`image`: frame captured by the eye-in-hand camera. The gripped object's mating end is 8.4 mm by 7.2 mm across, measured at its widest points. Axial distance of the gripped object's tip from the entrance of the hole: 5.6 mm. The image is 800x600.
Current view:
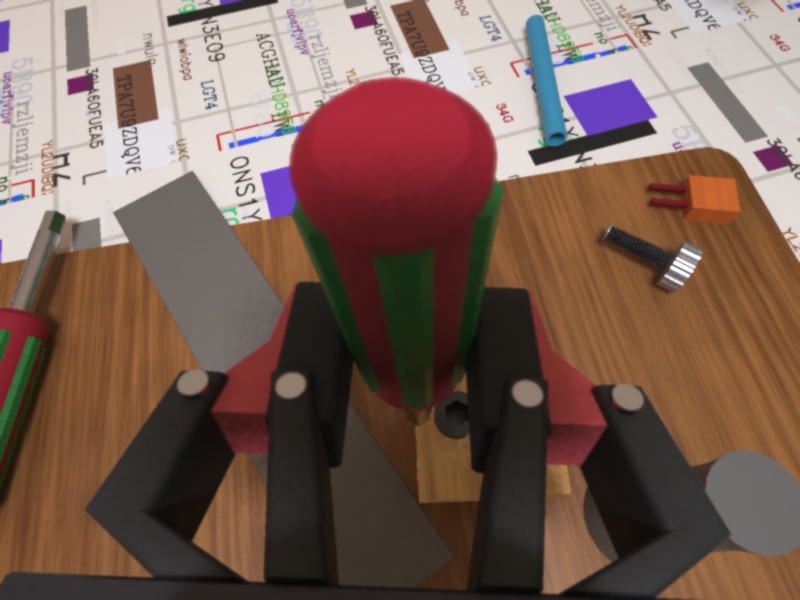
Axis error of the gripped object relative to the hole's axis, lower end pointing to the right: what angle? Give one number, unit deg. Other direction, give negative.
1
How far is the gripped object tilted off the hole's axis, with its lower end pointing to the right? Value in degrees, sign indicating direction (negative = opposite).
1
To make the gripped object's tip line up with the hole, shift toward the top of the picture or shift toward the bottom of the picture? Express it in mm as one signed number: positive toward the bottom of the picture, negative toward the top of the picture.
-1
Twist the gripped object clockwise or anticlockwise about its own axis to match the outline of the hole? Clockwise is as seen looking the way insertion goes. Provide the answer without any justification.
anticlockwise
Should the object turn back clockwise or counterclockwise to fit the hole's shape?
counterclockwise
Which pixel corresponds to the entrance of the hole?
(457, 412)
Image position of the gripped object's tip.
(418, 413)
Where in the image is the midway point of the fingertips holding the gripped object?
(411, 313)
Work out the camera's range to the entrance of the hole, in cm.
17.0 cm
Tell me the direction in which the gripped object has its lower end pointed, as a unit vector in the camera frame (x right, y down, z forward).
[0.05, 0.42, 0.91]
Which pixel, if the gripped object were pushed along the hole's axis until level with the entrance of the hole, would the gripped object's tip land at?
(418, 417)
